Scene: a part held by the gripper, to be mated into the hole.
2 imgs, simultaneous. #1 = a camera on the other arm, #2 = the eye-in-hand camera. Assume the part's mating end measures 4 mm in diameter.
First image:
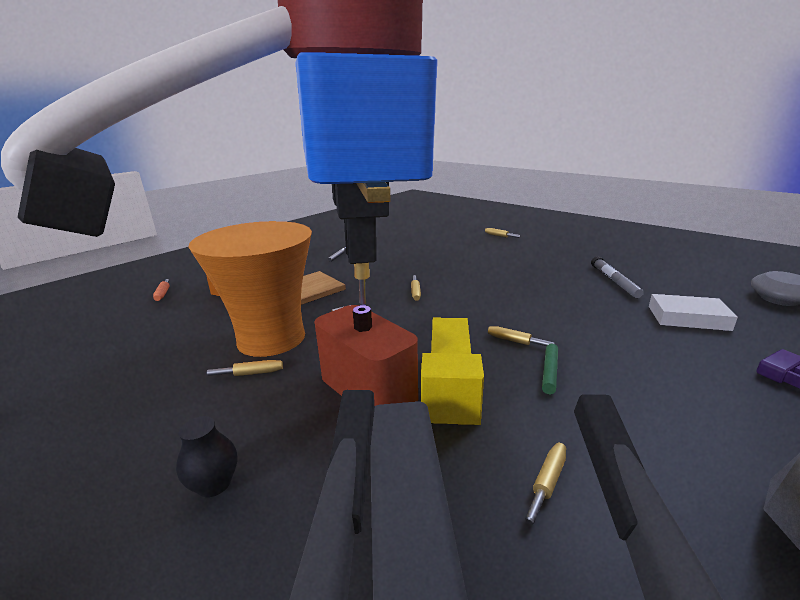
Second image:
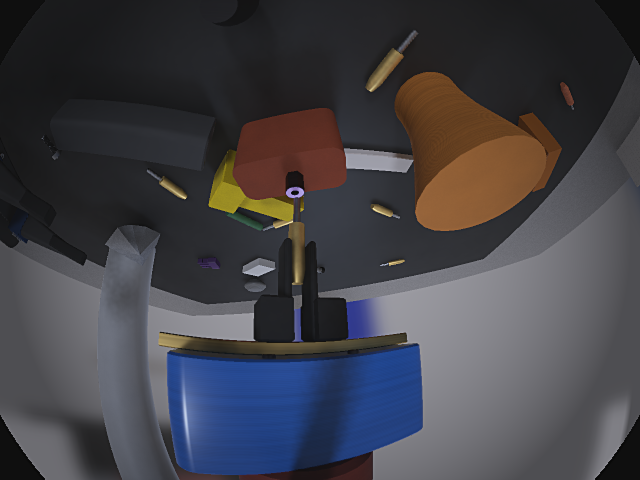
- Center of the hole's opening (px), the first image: x=361, y=309
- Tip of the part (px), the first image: x=363, y=303
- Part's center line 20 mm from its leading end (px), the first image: x=361, y=273
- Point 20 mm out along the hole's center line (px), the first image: x=359, y=278
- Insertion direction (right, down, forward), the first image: [0.02, 0.90, 0.43]
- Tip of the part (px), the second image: x=297, y=198
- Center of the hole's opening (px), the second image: x=295, y=192
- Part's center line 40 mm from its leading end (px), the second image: x=296, y=264
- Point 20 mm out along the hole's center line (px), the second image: x=296, y=222
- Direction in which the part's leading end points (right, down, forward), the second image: [-0.04, -0.90, 0.42]
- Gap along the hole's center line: 3.0 mm
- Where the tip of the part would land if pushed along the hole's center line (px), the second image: x=296, y=194
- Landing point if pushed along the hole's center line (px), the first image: x=363, y=308
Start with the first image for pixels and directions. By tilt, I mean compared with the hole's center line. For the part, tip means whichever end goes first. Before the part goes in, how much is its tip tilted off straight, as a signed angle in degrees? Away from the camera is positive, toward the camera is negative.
+2°
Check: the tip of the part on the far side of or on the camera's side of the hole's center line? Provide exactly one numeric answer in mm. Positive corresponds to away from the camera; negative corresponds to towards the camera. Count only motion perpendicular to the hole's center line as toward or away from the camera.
1.6
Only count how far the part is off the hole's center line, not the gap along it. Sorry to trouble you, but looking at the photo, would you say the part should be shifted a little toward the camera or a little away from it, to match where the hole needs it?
toward
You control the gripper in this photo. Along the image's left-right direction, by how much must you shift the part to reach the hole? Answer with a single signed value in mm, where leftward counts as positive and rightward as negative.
+1.0 mm
